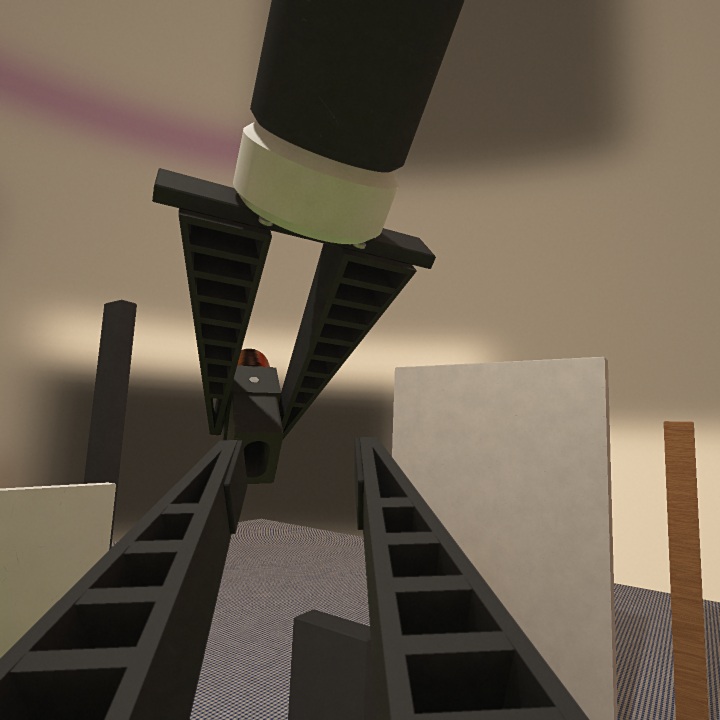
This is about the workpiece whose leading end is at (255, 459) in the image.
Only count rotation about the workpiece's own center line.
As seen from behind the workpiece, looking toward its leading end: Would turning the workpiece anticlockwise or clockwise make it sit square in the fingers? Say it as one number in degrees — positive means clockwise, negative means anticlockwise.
-5.7
